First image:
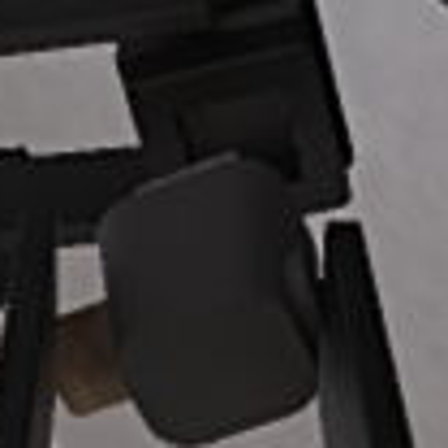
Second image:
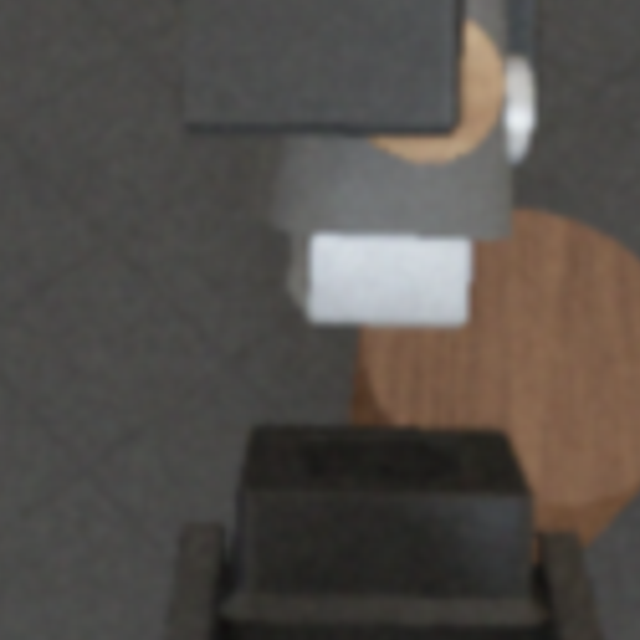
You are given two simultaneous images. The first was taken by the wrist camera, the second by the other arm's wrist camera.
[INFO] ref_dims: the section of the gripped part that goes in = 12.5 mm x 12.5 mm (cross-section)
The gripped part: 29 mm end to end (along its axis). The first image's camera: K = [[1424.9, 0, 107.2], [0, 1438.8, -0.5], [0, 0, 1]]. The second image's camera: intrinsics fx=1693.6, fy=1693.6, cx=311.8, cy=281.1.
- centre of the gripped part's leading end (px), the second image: (373, 311)

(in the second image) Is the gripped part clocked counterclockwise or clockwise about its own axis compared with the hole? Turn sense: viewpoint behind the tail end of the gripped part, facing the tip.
counterclockwise
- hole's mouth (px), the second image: (382, 456)
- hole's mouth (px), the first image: (240, 148)
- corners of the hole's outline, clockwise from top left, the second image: (305, 436), (454, 439), (466, 478), (303, 475)
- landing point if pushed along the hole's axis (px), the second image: (370, 470)
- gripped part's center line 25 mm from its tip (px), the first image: (215, 350)

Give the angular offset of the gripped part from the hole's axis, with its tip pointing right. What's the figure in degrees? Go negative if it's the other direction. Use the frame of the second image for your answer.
-2

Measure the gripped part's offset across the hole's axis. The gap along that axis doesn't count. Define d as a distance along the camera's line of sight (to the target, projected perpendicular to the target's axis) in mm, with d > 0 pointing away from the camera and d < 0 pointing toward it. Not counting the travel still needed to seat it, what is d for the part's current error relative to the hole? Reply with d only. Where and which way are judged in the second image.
-4.8

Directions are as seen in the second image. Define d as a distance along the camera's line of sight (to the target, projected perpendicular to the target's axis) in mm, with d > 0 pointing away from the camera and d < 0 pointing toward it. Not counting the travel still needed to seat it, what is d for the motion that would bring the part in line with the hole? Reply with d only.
4.8
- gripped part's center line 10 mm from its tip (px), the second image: (379, 191)
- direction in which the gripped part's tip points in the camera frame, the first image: [0.02, -0.44, 0.90]
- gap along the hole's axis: 13.6 mm

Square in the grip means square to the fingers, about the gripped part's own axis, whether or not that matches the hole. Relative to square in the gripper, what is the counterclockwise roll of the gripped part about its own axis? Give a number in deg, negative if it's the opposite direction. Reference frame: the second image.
25
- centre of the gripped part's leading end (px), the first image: (205, 209)
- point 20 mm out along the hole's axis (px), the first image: (250, 239)
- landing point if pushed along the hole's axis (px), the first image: (201, 149)
